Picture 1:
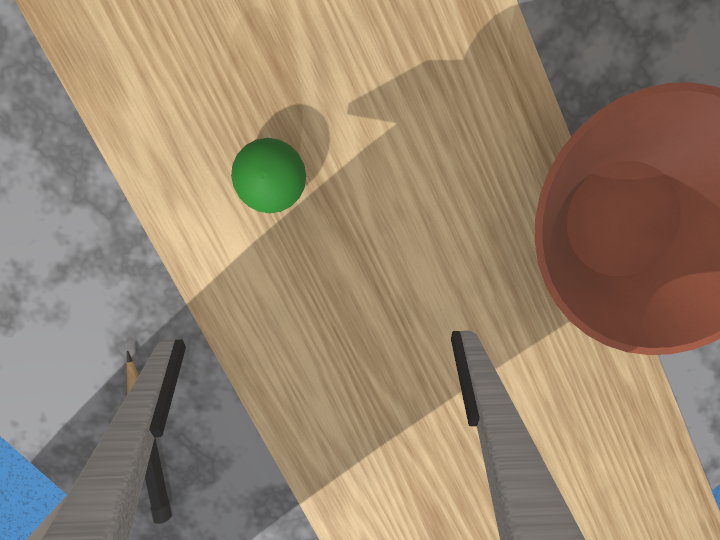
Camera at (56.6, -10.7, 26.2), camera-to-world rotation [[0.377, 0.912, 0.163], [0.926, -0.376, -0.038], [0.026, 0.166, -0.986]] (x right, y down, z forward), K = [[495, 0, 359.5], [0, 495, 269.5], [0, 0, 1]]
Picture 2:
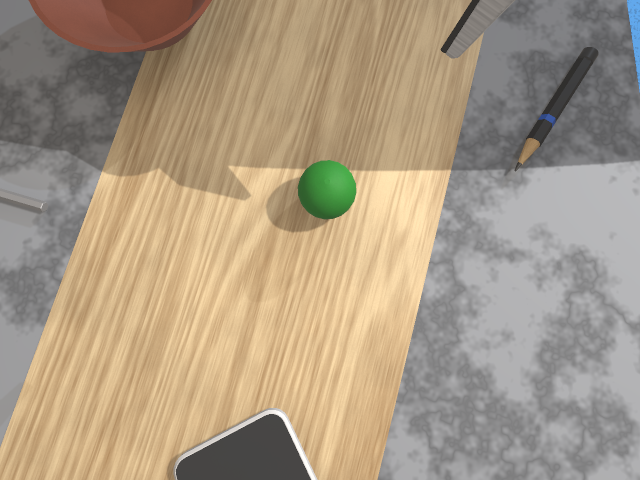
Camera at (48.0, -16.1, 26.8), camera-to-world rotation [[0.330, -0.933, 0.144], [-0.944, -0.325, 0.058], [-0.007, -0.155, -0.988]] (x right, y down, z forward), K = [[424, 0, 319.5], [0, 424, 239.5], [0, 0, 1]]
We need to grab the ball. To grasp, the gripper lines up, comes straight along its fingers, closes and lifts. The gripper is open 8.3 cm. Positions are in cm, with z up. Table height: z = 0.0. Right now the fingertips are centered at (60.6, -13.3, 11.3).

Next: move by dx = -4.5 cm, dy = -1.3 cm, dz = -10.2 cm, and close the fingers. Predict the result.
A finger catches its edge, and pushes it aside.

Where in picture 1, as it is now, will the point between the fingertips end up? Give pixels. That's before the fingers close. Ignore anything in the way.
(271, 207)

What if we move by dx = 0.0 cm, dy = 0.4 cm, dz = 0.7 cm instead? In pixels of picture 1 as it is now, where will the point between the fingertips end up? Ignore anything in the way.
(329, 340)

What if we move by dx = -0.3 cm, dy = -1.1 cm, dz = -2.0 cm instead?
(289, 326)
